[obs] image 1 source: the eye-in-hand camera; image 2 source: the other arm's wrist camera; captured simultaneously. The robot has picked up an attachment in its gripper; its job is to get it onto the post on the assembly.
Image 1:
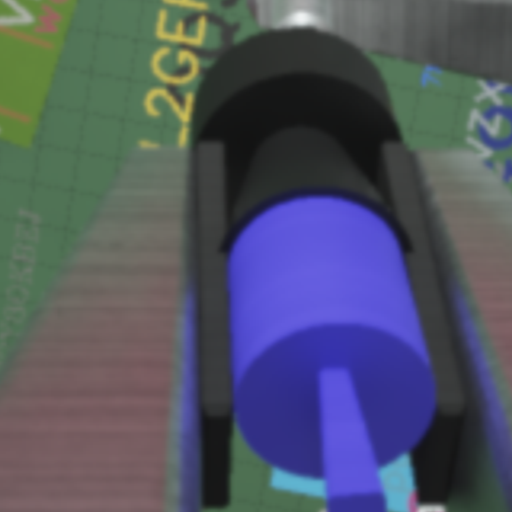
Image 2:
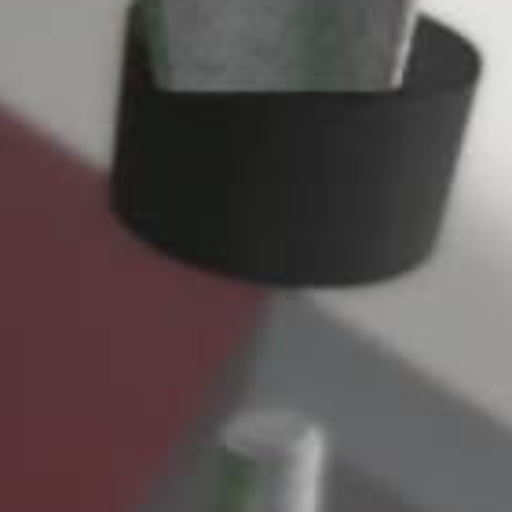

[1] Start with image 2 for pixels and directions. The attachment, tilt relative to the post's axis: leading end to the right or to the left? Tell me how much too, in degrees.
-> left, 6°

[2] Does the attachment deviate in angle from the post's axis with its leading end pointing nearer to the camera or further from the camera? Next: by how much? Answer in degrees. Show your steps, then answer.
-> If it were straight, the attachment would be seen about 71° from end-on
It's seen about 67° from end-on
Its rear end leans 71 - 67 = 4° nearer to the camera, so its leading end points further from the camera
So: further, 4°

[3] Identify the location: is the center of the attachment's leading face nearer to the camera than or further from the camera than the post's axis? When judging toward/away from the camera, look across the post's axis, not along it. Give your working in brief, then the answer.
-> Image 2: leading end at (272,216), post at (272,425)
Image 1: leading end at (291,117), post at (302,43)
Let g be the gap along the axis, d the offset away from image 2's camera, and s the offset to the right in image 2
s ≈ -0.8 mm
In image 2 it looks 10.2 mm out along the axis: 0.89 g + 0.45 d = 10.2
In image 1 it looks -1.1 mm across the axis (right is positive): -1.0 d + 0.09 s = -1.1
Solving: g = 10.9 mm, d = 1.0 mm
So: further

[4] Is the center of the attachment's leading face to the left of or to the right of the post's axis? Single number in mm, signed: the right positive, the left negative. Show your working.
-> Leading end at (272,216), post at (272,425)
Gap along the axis ≈ 11.0 mm
Pushed straight on, it lands at (257,416)
Its miss has a component of 14.9 px to the left
Scale that way ≈ 18.53 px/mm
Offset = 14.9 / 18.53 = 0.8 mm
So: -0.8

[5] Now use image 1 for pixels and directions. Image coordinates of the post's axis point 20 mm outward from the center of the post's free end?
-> (304,174)

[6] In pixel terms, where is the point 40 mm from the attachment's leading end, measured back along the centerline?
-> (341,444)

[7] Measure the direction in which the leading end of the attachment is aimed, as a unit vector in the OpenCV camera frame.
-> [-0.04, -0.48, 0.87]

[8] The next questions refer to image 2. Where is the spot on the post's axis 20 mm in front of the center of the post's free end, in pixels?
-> (303,27)

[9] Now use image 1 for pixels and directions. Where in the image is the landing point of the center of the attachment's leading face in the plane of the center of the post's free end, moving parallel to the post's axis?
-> (290,51)

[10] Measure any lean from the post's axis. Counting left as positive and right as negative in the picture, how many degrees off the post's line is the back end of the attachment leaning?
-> -4°

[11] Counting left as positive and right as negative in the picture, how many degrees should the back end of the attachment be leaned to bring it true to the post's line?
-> 4°
